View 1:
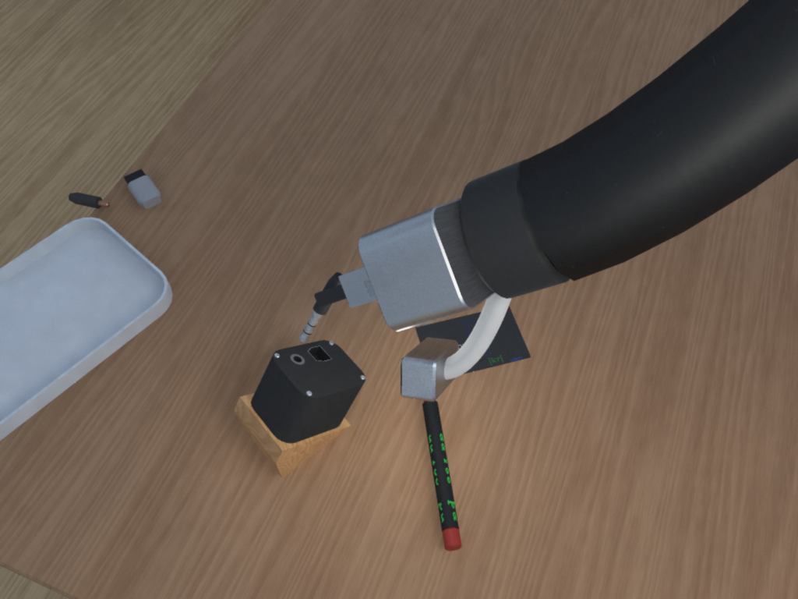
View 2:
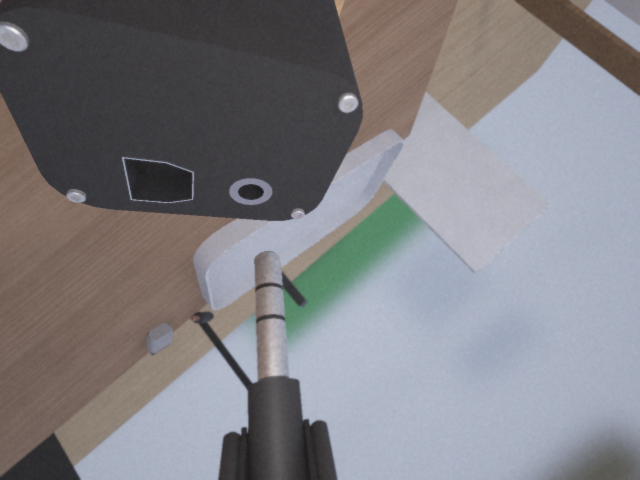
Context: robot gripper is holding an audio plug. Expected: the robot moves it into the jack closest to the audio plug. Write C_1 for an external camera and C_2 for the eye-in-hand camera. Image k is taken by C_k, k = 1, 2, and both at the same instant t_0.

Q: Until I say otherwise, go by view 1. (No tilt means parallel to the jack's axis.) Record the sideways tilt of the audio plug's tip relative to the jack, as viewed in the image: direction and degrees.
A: Left, 3°

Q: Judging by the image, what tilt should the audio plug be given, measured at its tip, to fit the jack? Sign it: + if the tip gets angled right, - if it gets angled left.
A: 3°

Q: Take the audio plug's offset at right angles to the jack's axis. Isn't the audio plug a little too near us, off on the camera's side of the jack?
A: Yes

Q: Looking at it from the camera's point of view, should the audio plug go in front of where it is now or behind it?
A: behind

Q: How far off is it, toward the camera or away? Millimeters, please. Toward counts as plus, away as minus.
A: +2.3 mm

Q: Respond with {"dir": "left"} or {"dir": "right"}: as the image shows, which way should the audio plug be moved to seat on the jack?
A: {"dir": "right"}
